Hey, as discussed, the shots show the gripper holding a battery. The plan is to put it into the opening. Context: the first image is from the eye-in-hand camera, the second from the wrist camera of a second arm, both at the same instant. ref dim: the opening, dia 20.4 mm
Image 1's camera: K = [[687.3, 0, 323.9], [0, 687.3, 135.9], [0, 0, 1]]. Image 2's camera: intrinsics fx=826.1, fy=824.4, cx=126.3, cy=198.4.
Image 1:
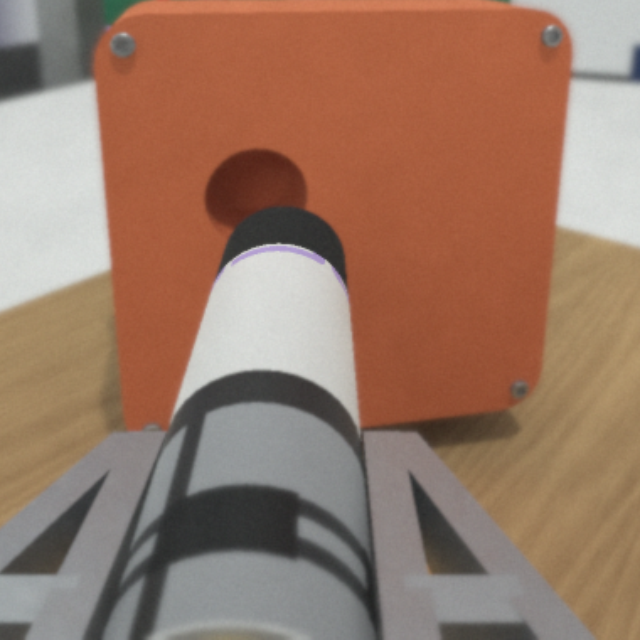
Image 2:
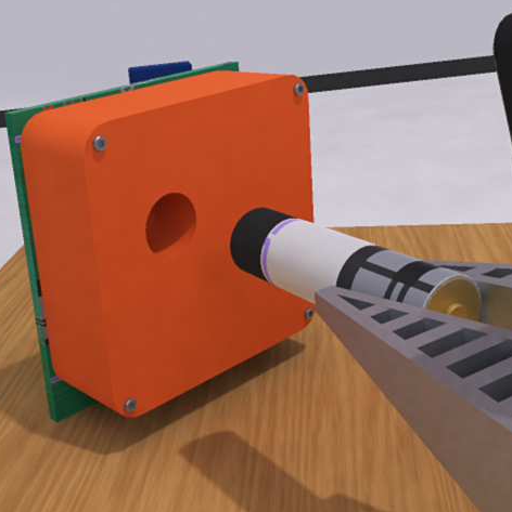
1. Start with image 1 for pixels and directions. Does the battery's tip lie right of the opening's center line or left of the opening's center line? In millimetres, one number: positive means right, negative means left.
1.6
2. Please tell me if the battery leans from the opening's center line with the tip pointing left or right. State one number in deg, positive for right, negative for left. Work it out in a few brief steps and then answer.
Tip at (284,262)
50 mm back along its center line: (254,537)
If it were straight, that would be at (363,530)
The difference has a component of 106.7 px left
At about 12.62 px/mm, that's 106.7 / 12.62 = 8.5 mm
Its rear end leans asin(8.5 / 50) = 10° that way, so its tip points right
Final answer: 10
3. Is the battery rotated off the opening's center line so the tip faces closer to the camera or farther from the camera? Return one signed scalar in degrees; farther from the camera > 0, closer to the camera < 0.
2
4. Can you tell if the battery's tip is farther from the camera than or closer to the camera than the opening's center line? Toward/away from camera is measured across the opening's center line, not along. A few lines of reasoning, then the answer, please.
Image 1: tip at (284,262), opening at (256,198)
Image 2: tip at (256,240), opening at (171,225)
Let g be the gap along the axis, d the offset away from image 1's camera, and s the offset to the right in image 1
s ≈ 1.6 mm
In image 1 it looks 10.3 mm out along the axis: 0.36 g + 0.93 d - 0.02 s = 10.3
In image 2 it looks 23.2 mm out along the axis: 0.68 g + 0.48 d + 0.55 s = 23.2
Solving: g = 34.4 mm, d = -2.2 mm
Final answer: closer
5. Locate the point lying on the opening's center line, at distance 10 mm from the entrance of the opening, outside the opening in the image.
(261,216)
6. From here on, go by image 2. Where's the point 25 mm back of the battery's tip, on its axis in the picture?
(319,264)
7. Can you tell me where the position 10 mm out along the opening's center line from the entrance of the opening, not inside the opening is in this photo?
(194,231)
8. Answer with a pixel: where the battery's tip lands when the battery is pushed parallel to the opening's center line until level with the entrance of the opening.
(173,217)
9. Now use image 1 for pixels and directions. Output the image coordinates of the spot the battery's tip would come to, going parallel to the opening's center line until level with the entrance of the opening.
(262,187)
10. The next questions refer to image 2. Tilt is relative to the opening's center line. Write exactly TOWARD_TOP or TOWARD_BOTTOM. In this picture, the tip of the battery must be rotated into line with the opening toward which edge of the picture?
TOWARD_BOTTOM
